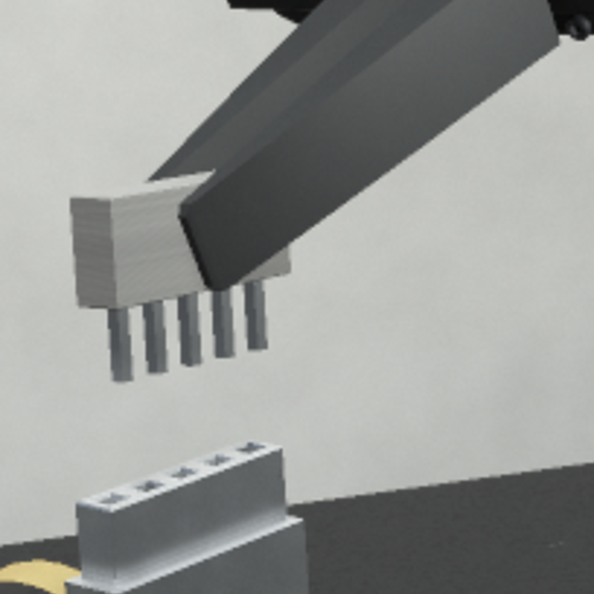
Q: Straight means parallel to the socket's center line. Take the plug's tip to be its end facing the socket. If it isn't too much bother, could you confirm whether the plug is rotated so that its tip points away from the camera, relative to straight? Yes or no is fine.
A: No

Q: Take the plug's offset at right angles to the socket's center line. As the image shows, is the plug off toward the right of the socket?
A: Yes

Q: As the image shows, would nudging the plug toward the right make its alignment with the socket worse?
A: Yes
